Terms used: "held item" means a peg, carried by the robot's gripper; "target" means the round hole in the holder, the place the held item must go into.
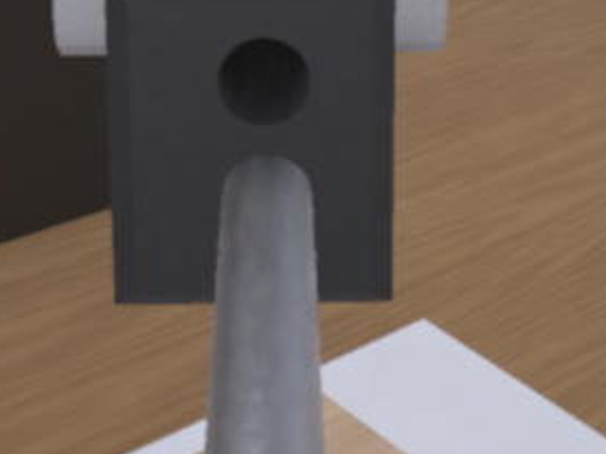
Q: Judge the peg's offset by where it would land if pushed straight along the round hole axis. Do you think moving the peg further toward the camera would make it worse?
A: No
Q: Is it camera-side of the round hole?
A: No.
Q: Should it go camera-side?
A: Yes.
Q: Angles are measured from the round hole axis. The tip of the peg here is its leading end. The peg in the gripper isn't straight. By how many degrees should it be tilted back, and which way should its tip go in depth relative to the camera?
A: 2.2°, tip away from the camera
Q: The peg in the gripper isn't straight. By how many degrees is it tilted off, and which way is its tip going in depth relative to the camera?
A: 2.2°, tip toward the camera
